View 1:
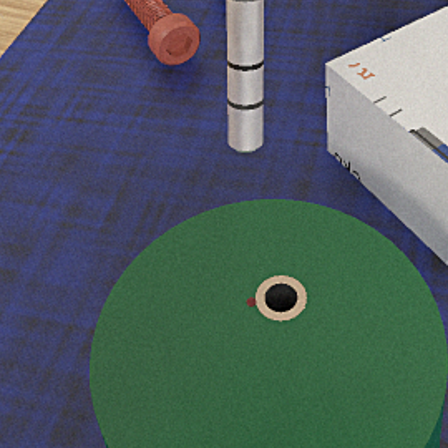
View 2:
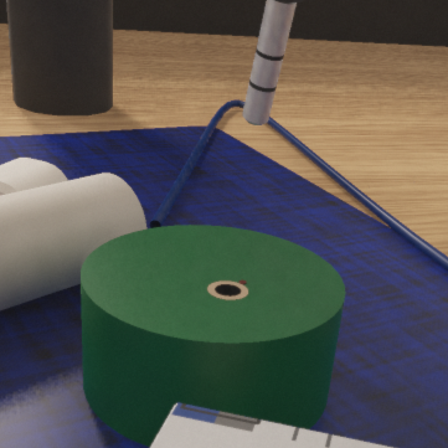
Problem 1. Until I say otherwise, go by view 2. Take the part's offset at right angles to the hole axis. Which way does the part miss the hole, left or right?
right
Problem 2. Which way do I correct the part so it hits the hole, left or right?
left
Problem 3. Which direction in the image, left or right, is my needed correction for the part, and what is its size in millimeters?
Left, 2.9 mm
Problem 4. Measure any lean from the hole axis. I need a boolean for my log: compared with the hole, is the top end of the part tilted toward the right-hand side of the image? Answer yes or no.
yes
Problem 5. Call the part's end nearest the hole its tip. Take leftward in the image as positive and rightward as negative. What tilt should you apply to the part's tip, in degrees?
-7°
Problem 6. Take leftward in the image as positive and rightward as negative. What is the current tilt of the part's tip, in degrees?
7°
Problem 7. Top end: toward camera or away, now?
toward
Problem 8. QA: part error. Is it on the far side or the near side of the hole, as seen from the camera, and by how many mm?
Far side, 3.0 mm
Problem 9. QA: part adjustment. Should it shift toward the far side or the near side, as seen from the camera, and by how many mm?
Near side, 3.0 mm
